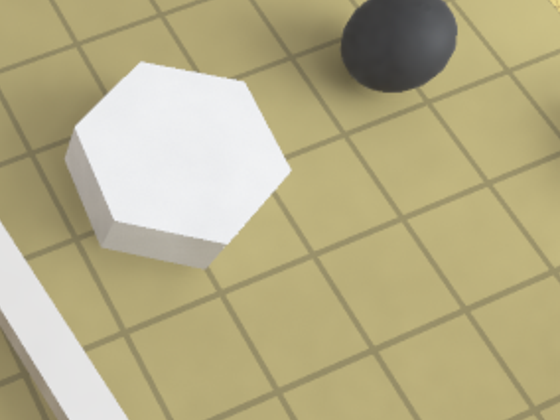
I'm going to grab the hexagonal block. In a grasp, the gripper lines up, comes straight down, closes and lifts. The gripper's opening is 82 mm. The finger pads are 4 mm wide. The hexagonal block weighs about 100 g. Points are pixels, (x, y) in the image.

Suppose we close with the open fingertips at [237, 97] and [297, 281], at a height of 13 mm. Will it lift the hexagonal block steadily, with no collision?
No.
